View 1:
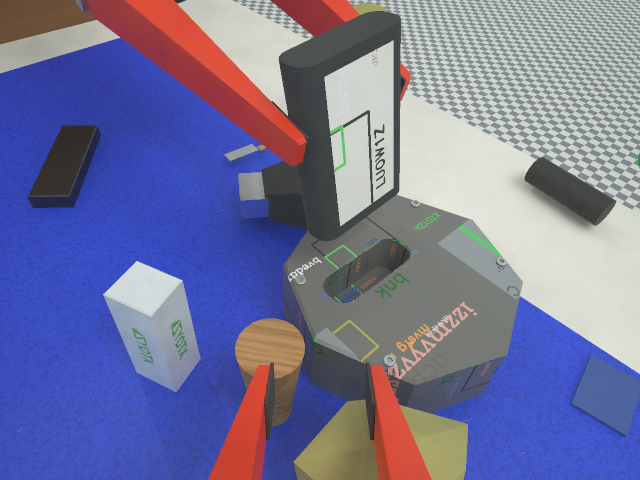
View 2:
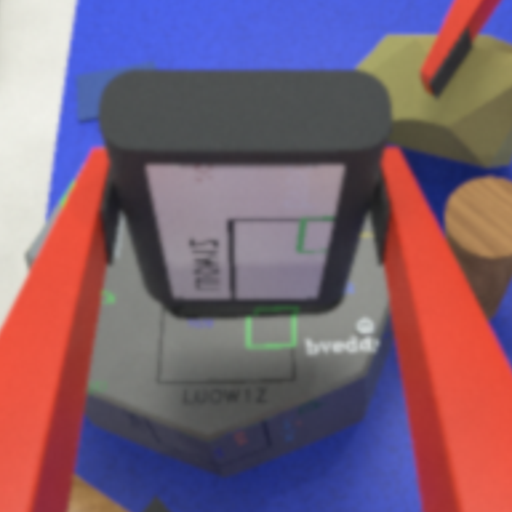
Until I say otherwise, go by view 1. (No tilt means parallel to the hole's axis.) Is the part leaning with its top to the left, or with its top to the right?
Top to the left
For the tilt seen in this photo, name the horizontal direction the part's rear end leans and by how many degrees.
Left, 10°
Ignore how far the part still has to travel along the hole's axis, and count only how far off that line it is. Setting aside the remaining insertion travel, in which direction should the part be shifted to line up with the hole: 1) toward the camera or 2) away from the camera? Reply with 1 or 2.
1
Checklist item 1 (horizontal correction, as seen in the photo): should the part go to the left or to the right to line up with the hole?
Right
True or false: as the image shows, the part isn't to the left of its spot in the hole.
False
